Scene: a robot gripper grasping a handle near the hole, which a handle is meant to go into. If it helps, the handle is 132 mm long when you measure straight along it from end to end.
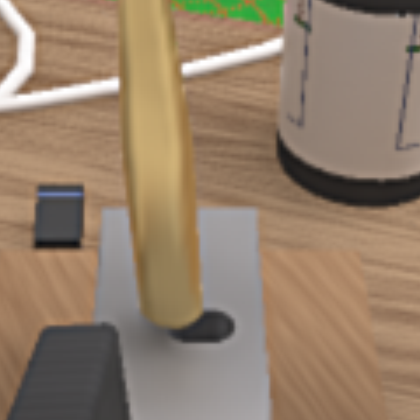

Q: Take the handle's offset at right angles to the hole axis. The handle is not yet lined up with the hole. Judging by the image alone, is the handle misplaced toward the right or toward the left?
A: Toward the left

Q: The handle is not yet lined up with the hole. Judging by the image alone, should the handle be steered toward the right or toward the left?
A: Toward the right

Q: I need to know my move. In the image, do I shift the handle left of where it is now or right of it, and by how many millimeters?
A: Right of it, 6.8 mm

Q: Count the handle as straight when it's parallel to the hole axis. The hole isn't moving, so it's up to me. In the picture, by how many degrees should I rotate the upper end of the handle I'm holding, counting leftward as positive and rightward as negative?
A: -2.9°

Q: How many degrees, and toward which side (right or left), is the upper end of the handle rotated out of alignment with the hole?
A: 2.9° to the left

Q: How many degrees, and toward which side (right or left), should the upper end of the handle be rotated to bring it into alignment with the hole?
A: 2.9° to the right

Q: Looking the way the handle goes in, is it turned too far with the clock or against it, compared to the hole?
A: With it
